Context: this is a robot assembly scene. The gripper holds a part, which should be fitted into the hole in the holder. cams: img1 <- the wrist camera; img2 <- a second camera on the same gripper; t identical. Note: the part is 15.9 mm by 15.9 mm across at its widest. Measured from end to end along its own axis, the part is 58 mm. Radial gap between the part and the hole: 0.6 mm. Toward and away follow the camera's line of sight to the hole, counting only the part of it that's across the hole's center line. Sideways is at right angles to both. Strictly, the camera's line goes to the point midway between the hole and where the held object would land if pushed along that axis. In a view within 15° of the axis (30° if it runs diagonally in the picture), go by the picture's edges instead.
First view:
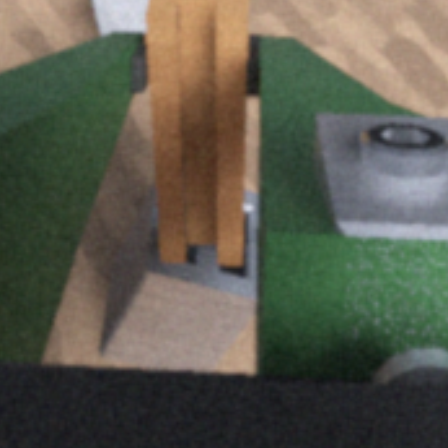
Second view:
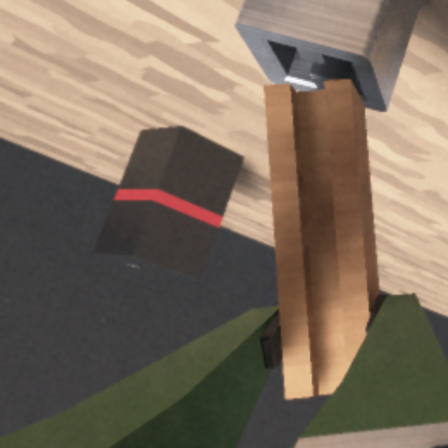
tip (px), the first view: (204, 232)
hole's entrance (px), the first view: (212, 231)
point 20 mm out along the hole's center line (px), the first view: (245, 176)
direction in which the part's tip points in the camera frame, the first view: [0.01, 0.82, 0.58]
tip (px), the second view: (316, 95)
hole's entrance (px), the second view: (316, 71)
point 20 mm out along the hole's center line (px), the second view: (285, 160)
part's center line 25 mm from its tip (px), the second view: (326, 221)
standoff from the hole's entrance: 7.3 mm
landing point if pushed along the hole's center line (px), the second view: (328, 62)
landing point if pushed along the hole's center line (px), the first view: (192, 251)
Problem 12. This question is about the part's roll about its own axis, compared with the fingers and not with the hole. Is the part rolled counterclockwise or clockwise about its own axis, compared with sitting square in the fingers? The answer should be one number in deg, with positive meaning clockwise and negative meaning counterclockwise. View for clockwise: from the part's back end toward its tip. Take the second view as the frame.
0
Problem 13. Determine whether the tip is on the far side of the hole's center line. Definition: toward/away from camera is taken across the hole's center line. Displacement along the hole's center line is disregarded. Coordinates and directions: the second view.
no
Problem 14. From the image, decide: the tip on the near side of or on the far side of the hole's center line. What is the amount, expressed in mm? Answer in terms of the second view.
7.0 mm to the near side
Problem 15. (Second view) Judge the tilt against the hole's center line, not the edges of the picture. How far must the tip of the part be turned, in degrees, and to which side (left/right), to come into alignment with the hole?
21 degrees, right
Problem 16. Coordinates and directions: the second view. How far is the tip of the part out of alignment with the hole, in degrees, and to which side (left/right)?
21 degrees, left
